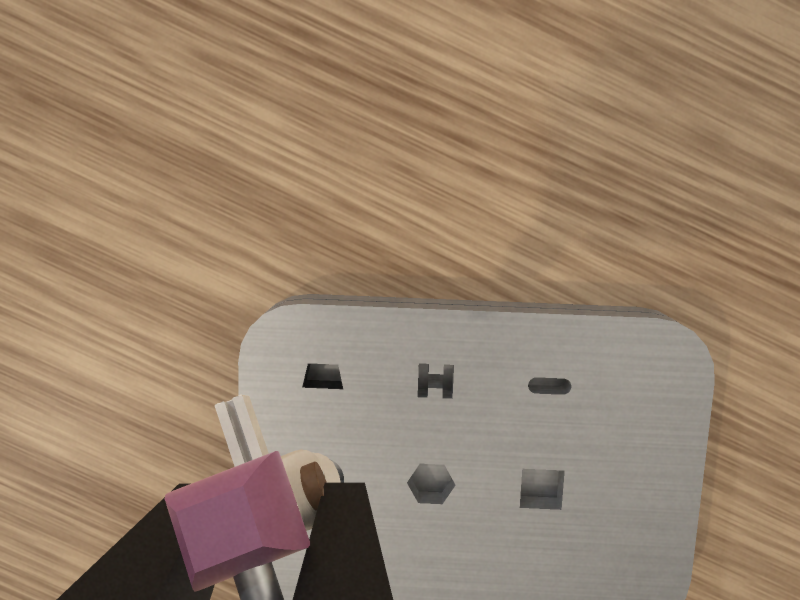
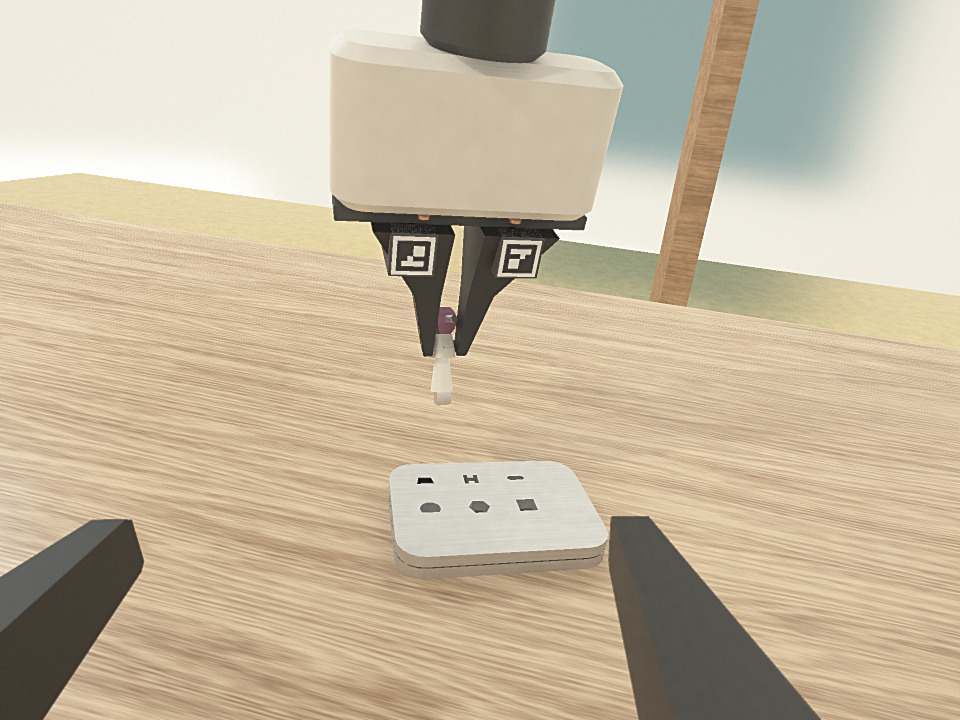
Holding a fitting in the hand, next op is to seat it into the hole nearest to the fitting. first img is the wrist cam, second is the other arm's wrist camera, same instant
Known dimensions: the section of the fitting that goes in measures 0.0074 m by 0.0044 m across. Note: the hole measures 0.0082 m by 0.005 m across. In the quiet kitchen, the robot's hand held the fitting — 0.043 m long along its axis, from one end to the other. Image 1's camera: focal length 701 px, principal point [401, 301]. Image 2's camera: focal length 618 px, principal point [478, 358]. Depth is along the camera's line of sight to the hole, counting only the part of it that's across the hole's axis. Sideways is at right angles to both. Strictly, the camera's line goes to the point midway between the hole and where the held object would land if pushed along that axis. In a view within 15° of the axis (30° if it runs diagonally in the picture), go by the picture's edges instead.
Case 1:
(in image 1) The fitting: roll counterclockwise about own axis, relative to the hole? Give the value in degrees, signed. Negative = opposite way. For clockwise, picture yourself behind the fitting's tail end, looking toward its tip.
24
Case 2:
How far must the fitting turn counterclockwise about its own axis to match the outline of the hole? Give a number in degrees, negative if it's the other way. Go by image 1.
-24
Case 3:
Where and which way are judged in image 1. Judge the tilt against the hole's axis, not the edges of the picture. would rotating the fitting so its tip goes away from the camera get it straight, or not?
no
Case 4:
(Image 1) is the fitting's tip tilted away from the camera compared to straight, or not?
yes
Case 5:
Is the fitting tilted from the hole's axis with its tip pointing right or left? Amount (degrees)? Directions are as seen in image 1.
right, 8°
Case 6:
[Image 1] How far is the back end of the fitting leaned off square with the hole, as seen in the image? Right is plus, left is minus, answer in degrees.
-8°
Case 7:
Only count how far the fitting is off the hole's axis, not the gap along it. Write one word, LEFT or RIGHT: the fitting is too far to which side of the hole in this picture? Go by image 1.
RIGHT
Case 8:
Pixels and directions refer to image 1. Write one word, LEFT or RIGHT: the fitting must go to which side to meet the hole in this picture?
LEFT
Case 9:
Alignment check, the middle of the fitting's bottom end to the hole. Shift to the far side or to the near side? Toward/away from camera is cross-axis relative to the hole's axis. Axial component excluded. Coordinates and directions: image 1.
near side
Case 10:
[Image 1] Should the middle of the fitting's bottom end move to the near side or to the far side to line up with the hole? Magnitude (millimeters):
near side, 0.8 mm
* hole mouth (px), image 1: [322, 376]
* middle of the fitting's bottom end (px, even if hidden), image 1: [309, 483]
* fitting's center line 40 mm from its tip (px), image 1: [229, 523]
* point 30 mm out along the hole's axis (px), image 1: [294, 431]
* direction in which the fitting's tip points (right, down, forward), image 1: [0.04, 0.17, 0.98]
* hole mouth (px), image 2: [425, 480]
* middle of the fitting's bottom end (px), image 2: [441, 404]
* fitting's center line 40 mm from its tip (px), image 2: [442, 314]
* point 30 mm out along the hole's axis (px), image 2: [429, 424]
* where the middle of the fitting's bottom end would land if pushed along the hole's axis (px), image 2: [435, 483]
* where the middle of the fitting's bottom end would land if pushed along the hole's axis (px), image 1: [345, 390]
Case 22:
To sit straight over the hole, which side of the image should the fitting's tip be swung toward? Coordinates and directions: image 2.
Left
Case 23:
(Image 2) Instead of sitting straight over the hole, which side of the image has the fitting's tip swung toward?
Right
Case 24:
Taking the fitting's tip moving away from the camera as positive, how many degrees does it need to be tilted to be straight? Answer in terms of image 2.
20°
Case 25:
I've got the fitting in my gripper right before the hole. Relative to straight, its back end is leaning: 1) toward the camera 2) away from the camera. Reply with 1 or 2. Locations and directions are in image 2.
2
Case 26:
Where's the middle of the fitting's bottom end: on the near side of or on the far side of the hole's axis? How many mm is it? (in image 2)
near side, 2.0 mm
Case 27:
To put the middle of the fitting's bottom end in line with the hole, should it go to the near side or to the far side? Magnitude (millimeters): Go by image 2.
far side, 2.0 mm
